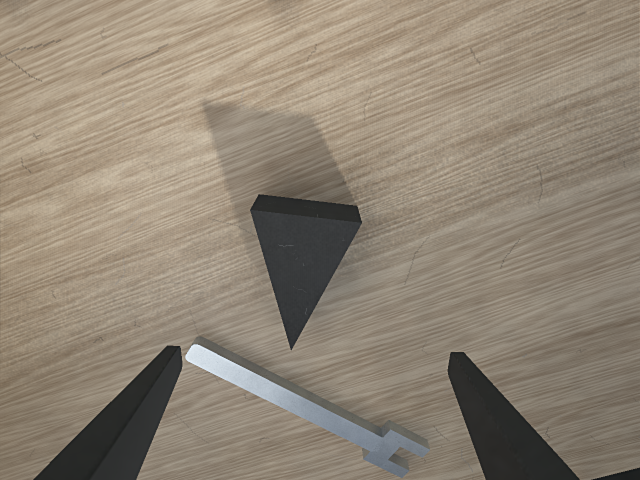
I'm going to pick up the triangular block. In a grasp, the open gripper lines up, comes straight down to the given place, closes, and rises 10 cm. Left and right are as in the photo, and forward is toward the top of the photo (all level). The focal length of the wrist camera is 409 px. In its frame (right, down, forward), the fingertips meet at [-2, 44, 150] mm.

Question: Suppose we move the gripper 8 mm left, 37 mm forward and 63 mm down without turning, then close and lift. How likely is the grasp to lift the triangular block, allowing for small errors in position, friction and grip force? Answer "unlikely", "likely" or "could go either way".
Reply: likely

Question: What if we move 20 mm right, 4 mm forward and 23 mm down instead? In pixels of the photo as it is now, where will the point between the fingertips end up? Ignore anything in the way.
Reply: [364, 316]

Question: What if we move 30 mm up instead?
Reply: [314, 422]
